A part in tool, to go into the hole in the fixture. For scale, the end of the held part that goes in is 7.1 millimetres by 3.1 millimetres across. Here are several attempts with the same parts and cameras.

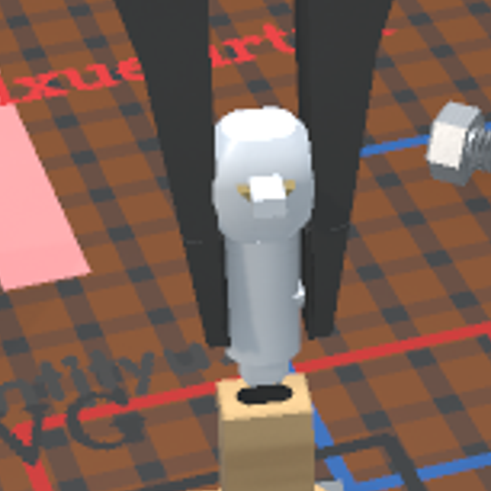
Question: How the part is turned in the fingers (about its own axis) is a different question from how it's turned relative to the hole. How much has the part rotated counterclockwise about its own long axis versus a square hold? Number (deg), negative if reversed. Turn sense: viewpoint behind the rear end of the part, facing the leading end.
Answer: 0
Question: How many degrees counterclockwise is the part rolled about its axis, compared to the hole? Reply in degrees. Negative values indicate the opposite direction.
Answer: 0
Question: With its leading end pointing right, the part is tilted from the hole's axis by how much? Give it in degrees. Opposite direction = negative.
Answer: 0
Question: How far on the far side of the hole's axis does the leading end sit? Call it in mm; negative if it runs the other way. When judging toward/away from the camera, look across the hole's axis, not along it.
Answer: 0
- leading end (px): (264, 379)
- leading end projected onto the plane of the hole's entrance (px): (264, 394)
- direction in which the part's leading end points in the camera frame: [0.00, 0.73, 0.69]
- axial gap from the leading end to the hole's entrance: 3 mm

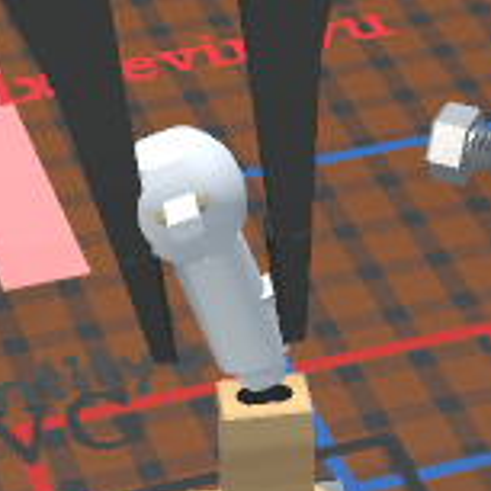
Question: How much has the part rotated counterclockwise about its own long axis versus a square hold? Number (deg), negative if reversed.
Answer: 0
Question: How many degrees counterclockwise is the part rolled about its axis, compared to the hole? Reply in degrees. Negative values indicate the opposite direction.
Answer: 0
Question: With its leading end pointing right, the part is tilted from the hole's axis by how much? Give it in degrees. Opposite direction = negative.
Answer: 18
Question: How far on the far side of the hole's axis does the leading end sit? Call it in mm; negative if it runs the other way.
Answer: 0
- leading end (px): (267, 382)
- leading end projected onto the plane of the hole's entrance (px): (267, 395)
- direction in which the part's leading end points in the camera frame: [0.30, 0.66, 0.68]
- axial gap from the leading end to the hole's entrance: 2 mm

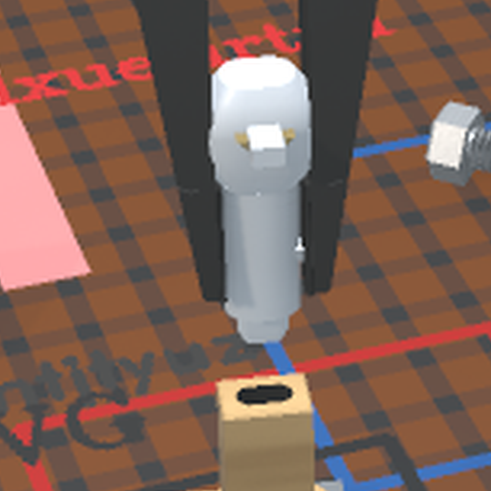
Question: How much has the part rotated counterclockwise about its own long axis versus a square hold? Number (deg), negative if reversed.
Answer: 2
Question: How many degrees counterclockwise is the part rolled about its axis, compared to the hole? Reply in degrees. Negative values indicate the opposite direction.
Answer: 0
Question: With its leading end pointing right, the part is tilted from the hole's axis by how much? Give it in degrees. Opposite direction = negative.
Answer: 0
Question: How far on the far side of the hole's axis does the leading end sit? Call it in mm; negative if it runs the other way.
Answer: 0
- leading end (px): (263, 337)
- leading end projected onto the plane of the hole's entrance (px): (264, 396)
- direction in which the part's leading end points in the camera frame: [0.00, 0.73, 0.68]
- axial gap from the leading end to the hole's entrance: 10 mm
